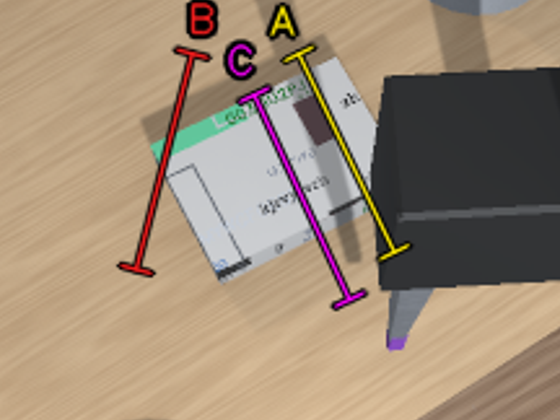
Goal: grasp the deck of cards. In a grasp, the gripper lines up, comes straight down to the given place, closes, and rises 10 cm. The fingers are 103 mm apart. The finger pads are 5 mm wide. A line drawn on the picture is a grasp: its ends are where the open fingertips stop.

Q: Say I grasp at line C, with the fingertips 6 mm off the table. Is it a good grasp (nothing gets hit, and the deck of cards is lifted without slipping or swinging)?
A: Yes
